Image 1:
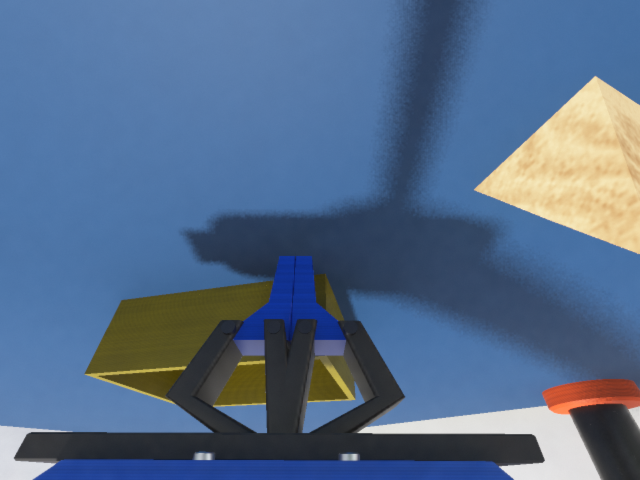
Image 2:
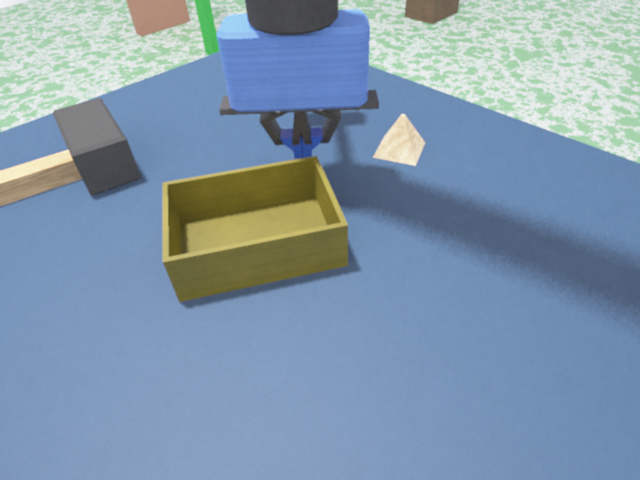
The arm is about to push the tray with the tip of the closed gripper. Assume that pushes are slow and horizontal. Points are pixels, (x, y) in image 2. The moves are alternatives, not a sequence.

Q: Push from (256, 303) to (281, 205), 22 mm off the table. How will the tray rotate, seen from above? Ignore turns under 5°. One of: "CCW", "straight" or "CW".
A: CCW

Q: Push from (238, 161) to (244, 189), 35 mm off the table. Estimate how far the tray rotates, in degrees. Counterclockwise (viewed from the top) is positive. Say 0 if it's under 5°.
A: 0

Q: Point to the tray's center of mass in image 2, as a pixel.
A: (254, 228)

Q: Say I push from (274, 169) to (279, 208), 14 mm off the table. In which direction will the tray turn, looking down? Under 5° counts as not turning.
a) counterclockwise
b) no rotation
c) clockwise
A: c

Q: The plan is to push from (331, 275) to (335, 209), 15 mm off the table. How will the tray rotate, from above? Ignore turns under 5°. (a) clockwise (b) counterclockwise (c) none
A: b

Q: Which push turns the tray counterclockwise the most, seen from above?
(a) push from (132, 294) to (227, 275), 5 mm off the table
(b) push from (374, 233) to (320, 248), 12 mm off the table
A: (a)

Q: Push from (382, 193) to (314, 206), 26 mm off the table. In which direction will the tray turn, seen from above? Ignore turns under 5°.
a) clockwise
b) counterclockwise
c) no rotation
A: c
